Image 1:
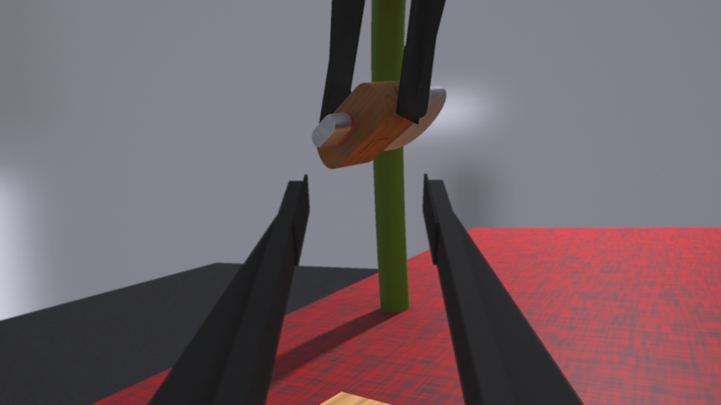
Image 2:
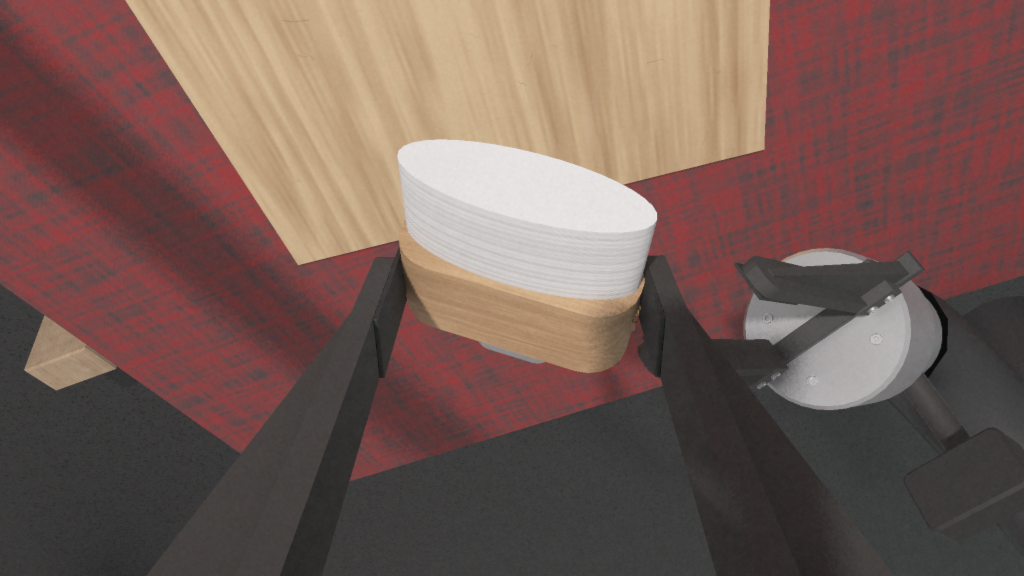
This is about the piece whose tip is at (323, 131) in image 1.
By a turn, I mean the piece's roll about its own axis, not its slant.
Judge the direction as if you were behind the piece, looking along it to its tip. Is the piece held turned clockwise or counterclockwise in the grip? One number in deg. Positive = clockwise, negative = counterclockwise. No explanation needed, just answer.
18.8
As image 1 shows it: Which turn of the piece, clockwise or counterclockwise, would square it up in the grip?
clockwise
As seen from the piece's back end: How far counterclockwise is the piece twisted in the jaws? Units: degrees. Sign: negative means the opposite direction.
-18.8
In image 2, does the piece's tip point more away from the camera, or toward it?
away
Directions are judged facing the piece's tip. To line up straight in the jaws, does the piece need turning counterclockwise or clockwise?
clockwise
